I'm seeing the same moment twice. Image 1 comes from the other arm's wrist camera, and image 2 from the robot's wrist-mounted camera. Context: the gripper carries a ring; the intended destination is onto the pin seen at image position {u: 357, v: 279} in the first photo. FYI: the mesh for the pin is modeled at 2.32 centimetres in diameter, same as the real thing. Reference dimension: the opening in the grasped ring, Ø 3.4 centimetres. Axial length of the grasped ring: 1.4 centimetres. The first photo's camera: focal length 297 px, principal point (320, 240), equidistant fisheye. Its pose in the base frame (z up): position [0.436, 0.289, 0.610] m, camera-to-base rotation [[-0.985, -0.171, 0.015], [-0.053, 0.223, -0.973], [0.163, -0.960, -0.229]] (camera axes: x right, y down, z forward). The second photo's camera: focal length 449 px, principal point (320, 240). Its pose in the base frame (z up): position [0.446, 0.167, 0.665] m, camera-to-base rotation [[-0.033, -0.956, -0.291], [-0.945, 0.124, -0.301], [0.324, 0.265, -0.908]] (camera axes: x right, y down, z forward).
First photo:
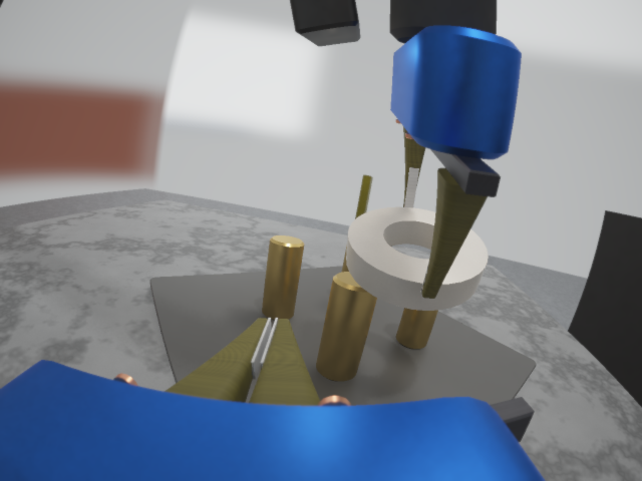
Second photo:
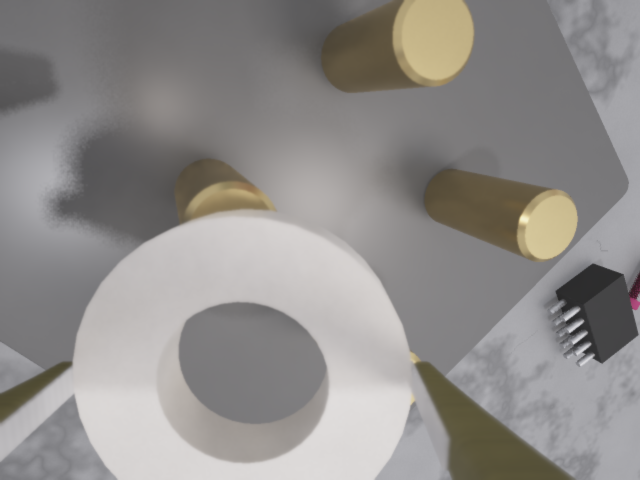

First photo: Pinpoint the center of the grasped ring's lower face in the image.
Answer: (414, 262)
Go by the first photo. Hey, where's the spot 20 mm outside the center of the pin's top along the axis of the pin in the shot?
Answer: (365, 239)
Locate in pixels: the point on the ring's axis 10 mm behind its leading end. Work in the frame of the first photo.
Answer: (418, 245)
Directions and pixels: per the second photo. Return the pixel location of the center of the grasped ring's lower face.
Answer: (253, 355)
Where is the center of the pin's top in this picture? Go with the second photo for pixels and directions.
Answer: (233, 231)
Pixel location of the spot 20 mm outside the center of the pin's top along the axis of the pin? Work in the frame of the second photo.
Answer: (248, 256)
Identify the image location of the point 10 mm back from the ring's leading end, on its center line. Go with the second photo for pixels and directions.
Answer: (246, 375)
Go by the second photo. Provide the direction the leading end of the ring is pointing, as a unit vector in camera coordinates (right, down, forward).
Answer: [0.00, -0.17, 0.99]
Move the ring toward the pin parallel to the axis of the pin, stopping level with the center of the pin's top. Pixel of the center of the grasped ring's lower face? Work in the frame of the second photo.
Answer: (243, 330)
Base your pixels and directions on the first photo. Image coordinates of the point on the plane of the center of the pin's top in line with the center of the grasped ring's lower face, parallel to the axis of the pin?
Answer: (407, 287)
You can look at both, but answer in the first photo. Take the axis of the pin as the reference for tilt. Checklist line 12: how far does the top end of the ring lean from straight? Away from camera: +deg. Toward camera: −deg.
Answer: -20°
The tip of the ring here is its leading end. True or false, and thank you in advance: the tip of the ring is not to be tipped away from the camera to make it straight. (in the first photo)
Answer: True
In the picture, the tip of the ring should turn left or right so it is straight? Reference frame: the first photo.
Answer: left
